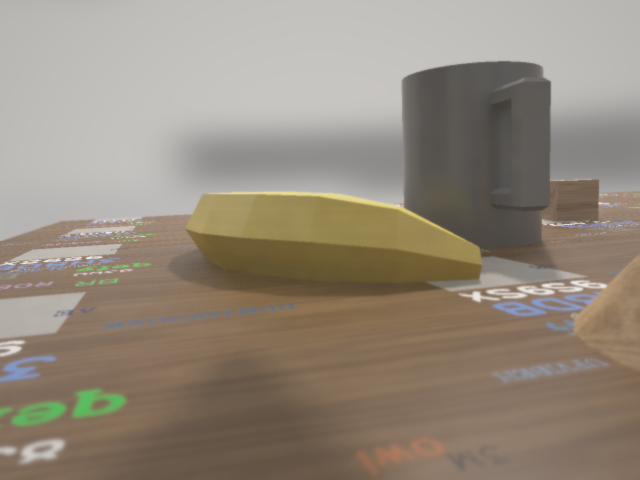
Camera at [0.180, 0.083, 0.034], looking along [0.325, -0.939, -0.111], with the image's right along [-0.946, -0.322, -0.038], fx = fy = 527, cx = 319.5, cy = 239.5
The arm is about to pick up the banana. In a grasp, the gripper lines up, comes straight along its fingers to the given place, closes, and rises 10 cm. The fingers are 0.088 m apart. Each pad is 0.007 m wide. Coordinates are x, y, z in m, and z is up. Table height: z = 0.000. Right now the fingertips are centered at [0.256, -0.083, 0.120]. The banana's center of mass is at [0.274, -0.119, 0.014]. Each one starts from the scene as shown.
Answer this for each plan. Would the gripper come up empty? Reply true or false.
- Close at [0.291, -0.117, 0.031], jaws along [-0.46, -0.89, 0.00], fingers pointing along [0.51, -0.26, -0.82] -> true
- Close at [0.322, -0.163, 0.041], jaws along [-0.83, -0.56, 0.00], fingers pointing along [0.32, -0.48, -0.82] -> true
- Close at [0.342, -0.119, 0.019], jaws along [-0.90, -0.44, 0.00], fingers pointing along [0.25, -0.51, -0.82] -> true
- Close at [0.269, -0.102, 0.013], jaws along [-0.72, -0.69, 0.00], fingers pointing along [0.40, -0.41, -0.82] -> false
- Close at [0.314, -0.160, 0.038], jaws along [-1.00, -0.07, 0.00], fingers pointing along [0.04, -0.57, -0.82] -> true
